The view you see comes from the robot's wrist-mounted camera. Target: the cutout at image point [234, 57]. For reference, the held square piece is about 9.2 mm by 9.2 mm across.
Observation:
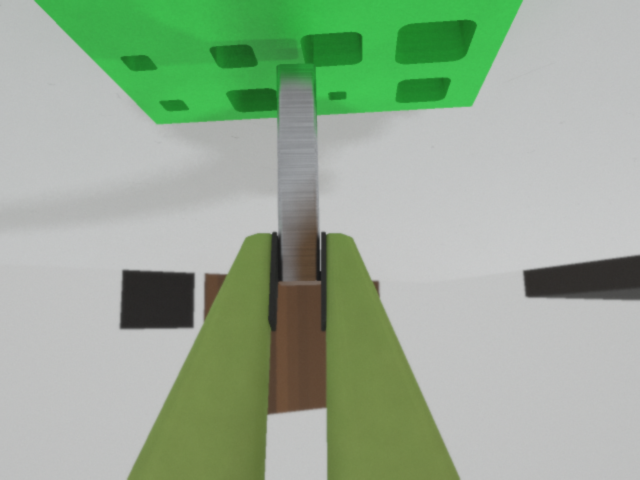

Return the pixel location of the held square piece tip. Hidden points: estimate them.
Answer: (296, 73)
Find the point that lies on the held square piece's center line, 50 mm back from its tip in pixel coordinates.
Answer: (300, 282)
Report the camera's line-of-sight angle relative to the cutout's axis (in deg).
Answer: 60°
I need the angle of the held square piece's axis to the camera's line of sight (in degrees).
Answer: 62°
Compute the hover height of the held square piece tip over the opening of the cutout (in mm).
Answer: 6.4 mm
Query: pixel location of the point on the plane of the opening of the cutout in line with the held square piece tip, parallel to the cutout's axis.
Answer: (296, 49)
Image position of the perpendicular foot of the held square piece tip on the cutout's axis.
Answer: (234, 81)
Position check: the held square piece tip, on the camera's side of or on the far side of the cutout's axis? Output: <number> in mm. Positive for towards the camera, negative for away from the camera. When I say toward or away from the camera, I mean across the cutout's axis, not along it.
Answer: 4.6
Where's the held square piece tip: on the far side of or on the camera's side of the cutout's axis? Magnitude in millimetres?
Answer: camera's side, 4.6 mm
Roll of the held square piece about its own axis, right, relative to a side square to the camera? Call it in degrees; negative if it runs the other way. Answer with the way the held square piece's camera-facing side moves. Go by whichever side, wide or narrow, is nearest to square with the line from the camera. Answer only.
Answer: -2
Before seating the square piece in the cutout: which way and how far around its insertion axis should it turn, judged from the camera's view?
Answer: counterclockwise 5°
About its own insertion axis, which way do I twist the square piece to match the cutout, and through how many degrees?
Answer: Counterclockwise, through 5 degrees.
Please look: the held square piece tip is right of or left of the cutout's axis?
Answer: right
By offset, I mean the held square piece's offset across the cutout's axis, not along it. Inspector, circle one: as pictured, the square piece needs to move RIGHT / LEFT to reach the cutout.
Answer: Left
